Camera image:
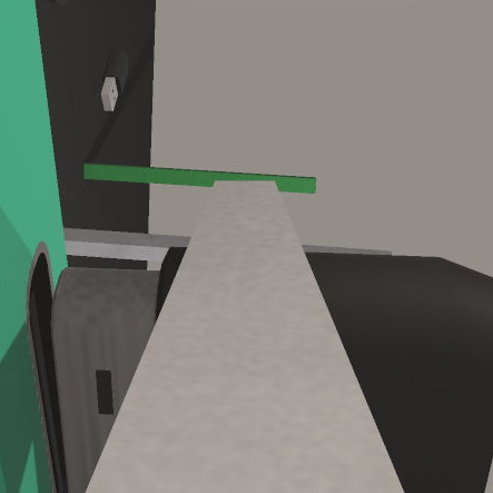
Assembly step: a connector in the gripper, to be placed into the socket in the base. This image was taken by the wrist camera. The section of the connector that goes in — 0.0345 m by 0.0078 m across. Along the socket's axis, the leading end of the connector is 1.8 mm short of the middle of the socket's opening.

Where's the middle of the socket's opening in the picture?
[55, 405]

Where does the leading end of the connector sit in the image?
[70, 417]

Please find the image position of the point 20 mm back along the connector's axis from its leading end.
[272, 425]

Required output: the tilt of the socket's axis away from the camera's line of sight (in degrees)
79

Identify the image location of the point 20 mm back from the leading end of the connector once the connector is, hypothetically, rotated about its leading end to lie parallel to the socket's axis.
[272, 418]

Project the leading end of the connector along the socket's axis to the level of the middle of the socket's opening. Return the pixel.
[52, 417]

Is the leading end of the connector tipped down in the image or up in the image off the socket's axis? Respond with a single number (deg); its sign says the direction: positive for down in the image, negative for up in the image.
-2

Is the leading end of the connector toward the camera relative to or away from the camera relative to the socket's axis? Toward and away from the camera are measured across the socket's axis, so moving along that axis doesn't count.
Toward

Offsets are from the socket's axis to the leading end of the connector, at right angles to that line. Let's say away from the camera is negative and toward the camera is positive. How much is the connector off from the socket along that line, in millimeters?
+1.2 mm
